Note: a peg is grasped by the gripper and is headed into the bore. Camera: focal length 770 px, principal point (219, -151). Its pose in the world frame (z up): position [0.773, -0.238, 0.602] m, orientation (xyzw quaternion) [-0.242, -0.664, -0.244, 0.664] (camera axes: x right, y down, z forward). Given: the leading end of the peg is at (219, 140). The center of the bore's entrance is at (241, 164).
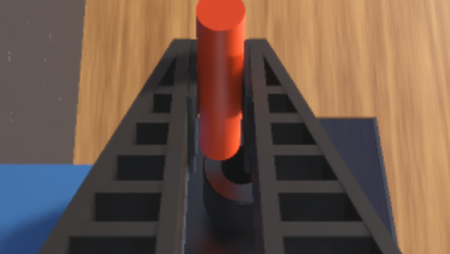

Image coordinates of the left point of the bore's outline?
(220, 163)
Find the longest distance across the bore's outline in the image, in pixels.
41 px
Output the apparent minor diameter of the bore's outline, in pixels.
39 px
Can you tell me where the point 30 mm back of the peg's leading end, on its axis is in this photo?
(220, 39)
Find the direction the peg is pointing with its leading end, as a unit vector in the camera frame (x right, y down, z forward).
[-0.01, 0.76, 0.65]
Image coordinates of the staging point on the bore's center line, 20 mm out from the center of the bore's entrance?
(243, 106)
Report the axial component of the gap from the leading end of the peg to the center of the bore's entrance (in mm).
9.0 mm
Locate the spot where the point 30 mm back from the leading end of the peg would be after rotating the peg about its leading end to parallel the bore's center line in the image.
(219, 39)
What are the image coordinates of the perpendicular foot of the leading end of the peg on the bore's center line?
(242, 139)
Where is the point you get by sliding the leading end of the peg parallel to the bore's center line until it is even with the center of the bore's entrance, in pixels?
(219, 165)
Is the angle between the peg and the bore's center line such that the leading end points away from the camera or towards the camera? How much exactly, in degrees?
0 degrees
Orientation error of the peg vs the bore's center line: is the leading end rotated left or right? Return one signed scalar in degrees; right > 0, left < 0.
0
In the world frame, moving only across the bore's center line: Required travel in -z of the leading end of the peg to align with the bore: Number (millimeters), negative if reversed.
-4.1
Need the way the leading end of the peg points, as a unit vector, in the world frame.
[0.00, 1.00, 0.00]
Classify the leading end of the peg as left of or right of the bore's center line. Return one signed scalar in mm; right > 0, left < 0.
-4.1
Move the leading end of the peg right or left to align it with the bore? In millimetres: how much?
right, 4.1 mm
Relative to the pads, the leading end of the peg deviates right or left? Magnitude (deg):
0 degrees
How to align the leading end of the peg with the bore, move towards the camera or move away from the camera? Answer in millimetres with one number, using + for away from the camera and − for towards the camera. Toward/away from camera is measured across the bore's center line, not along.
0.4
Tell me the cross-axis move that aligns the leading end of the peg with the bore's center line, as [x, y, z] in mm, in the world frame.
[-0.3, 0.0, 4.1]
